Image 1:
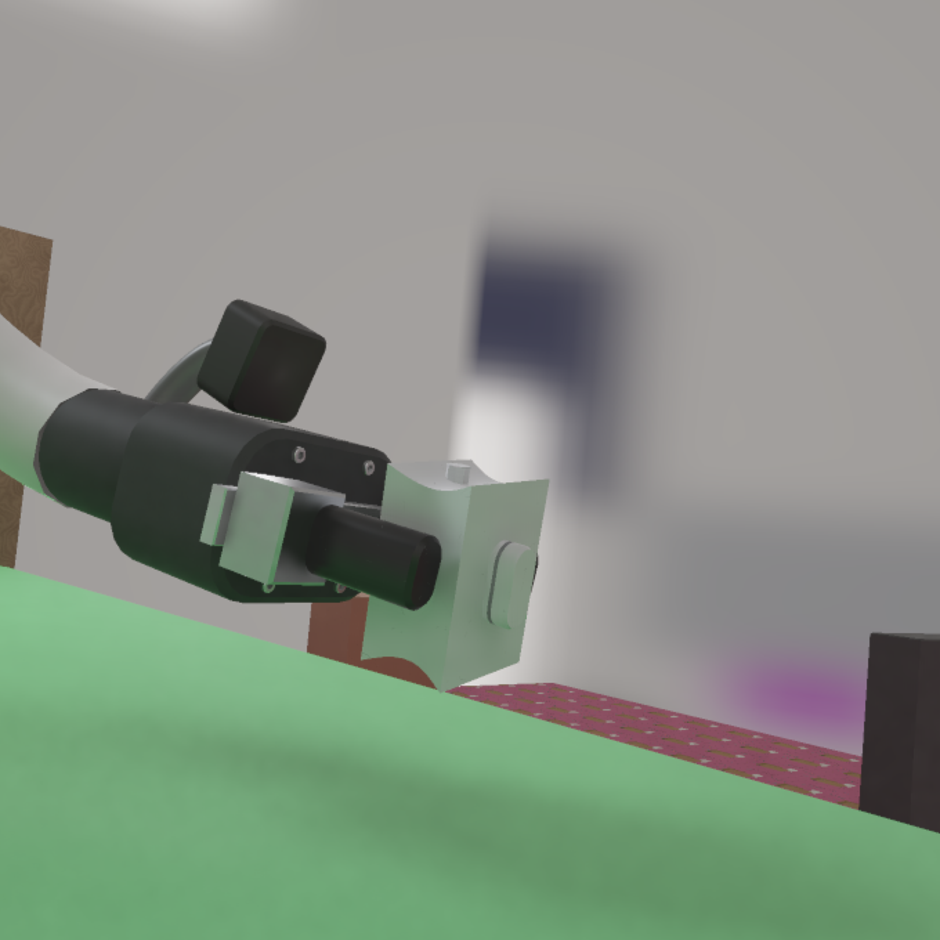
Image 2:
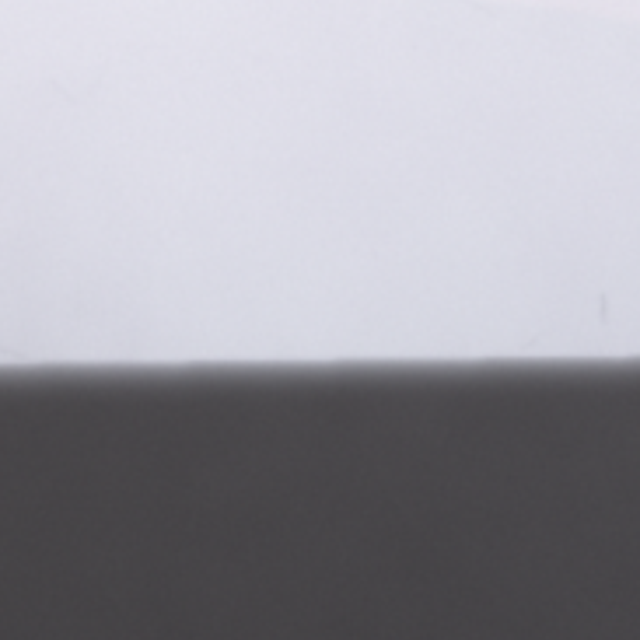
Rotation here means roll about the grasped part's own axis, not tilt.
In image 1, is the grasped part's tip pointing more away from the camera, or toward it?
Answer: toward
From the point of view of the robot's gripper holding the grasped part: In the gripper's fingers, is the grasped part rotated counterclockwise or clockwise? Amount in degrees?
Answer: clockwise, 9 deg
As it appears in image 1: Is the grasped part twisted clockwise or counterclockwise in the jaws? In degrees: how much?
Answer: counterclockwise, 9 deg
